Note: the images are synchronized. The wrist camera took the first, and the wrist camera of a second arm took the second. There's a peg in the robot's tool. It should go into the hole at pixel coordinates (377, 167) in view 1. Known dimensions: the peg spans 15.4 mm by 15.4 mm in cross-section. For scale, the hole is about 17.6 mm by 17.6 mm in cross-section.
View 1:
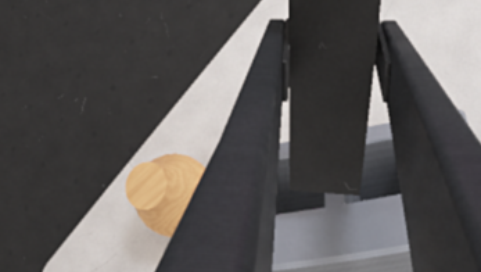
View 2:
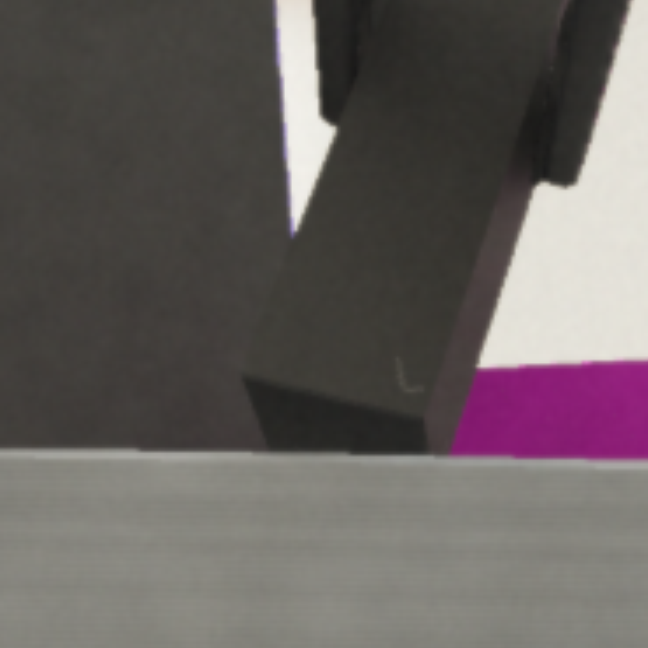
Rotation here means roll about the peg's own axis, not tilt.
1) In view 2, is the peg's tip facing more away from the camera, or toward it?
toward

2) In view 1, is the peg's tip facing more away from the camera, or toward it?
away

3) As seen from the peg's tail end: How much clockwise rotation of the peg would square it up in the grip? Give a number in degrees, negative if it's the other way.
-5
